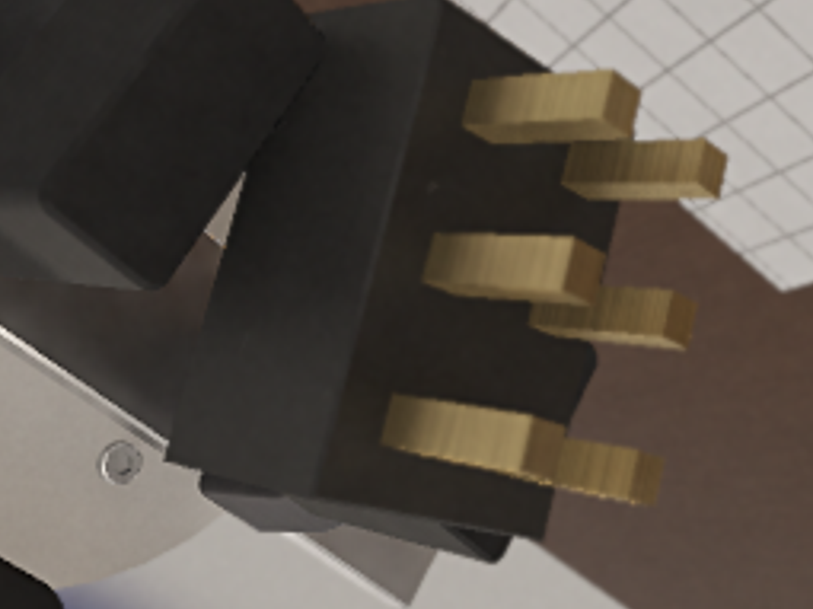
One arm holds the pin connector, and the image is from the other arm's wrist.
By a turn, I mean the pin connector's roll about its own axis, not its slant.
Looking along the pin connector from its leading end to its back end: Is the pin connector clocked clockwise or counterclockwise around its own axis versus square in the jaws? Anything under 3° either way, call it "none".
counterclockwise

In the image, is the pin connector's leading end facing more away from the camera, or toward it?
toward

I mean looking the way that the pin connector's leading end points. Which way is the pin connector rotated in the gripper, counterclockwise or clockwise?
clockwise

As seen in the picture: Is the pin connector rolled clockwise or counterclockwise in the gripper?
counterclockwise

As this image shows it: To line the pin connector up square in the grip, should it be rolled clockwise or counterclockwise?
clockwise
